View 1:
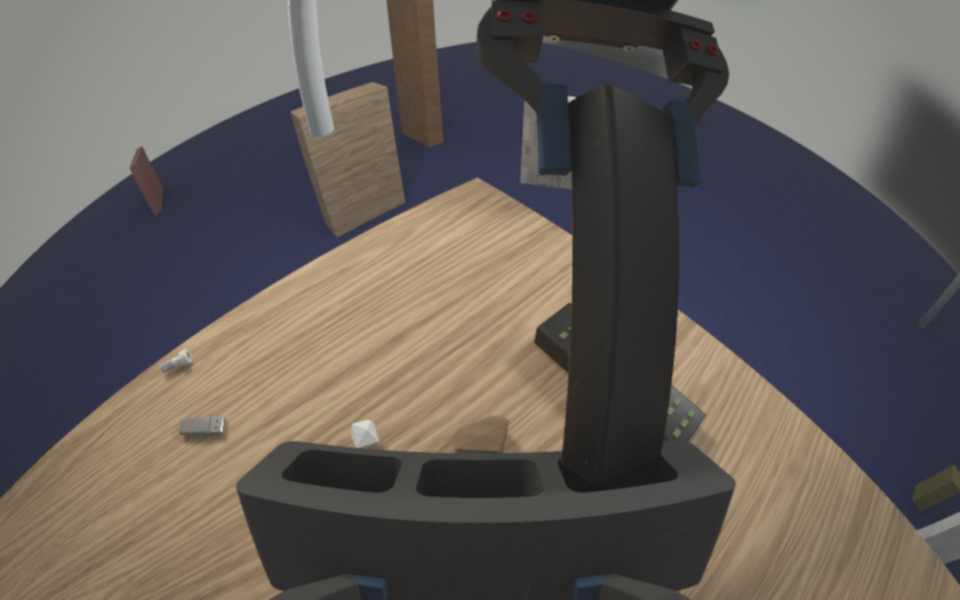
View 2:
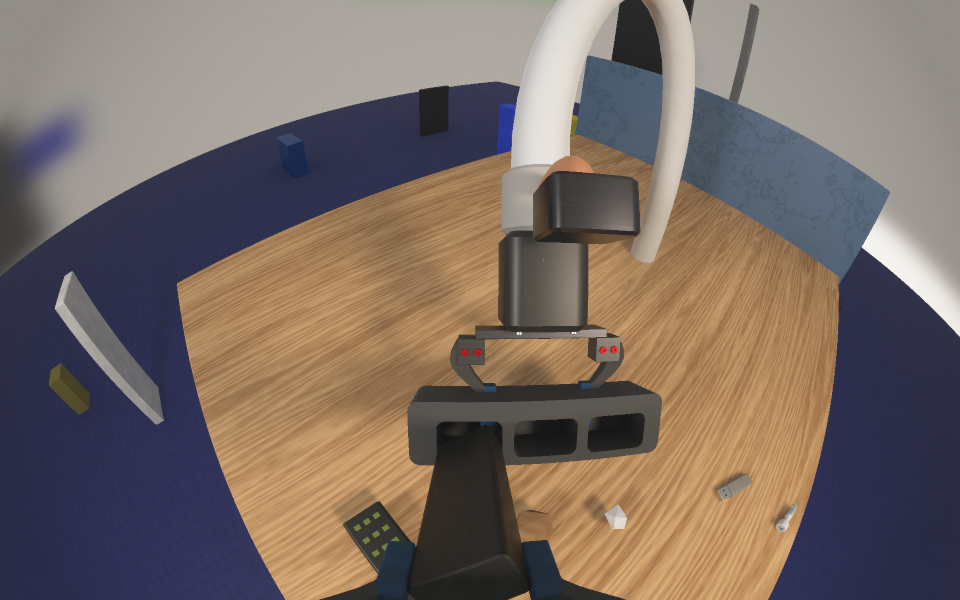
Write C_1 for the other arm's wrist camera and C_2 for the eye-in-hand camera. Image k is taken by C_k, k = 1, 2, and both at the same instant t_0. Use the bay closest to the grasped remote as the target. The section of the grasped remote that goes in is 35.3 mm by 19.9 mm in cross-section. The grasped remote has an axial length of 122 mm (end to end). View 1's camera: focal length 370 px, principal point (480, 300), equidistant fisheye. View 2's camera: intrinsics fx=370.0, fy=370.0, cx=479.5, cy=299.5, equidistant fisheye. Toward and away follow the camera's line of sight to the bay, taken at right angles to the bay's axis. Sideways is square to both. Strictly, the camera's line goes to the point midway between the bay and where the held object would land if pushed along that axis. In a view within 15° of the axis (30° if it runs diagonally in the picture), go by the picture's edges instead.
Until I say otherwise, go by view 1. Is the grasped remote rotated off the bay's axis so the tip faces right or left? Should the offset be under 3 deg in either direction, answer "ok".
ok
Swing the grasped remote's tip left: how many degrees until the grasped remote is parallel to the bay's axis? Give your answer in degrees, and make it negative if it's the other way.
0
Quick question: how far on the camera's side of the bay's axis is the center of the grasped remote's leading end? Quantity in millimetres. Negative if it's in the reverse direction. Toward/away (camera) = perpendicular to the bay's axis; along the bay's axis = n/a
-5
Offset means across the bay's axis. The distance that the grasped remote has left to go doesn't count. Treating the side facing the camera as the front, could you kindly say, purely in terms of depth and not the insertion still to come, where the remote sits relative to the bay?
Behind it
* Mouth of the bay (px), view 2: (469, 440)
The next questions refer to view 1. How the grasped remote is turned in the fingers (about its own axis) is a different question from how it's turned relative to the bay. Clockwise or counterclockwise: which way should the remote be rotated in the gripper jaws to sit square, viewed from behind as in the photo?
Clockwise
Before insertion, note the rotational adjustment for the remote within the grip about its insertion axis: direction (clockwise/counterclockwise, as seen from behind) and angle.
Clockwise, 28°
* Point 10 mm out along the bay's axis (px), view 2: (469, 446)
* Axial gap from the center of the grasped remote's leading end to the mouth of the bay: 1 mm
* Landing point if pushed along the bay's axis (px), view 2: (469, 448)
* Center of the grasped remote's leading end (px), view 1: (613, 461)
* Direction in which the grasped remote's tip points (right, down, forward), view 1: [-0.01, 1.00, 0.06]
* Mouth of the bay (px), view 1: (617, 469)
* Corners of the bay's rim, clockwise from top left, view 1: (555, 457), (654, 448), (683, 478), (569, 494)
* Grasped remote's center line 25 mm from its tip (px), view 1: (621, 395)
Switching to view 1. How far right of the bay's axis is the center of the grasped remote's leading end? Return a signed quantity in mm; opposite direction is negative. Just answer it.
-2
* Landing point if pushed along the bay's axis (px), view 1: (612, 462)
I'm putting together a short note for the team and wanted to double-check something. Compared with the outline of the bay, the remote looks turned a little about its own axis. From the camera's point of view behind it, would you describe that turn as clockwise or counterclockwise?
Counterclockwise
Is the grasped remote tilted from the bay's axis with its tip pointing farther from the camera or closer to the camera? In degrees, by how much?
1 deg closer
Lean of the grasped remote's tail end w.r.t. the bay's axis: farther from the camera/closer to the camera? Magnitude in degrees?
1 deg farther
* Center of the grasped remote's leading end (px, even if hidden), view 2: (469, 448)
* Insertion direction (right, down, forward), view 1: [0.00, 1.00, 0.08]
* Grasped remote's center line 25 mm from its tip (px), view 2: (469, 466)
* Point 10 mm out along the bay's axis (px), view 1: (621, 443)
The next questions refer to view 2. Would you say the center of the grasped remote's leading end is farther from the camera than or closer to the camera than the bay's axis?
Farther
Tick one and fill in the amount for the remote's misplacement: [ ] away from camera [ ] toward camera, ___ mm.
Away from camera, 5 mm
